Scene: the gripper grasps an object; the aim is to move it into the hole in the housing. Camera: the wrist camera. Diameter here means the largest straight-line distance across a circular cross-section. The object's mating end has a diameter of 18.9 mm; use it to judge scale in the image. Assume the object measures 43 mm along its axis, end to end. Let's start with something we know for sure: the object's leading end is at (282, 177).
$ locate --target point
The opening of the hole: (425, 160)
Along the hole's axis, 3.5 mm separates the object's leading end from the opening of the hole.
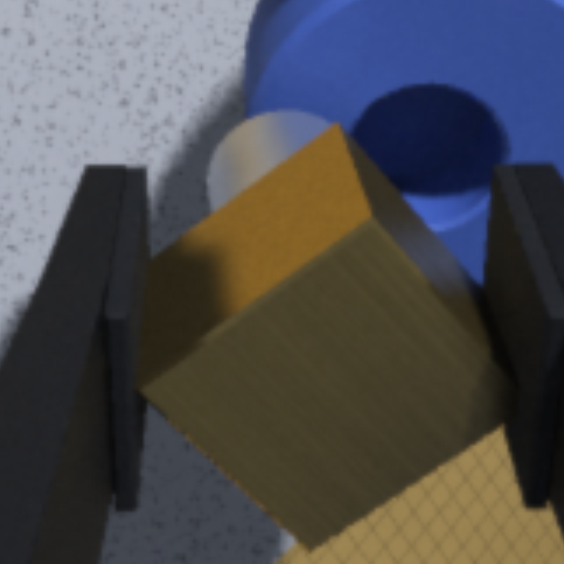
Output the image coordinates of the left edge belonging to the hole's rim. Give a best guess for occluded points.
(346, 172)
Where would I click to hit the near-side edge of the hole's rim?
(414, 89)
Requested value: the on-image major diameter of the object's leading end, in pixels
150 px
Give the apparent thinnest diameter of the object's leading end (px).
130 px
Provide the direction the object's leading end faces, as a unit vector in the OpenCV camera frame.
[-0.09, -0.41, 0.91]
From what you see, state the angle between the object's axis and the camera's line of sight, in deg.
30°
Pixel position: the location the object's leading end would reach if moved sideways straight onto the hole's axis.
(428, 173)
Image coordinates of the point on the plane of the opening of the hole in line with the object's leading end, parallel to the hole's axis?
(281, 164)
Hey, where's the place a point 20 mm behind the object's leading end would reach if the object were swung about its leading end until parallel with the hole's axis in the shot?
(288, 265)
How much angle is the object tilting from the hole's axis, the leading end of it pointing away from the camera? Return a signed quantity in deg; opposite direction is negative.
-1
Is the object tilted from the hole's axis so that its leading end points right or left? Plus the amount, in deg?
left, 5°
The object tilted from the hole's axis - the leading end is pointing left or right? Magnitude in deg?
left, 5°
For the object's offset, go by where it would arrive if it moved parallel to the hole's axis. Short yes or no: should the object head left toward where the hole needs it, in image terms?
No
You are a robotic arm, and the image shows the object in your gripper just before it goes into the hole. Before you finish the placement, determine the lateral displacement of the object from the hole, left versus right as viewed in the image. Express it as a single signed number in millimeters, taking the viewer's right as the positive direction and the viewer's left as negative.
-18 mm
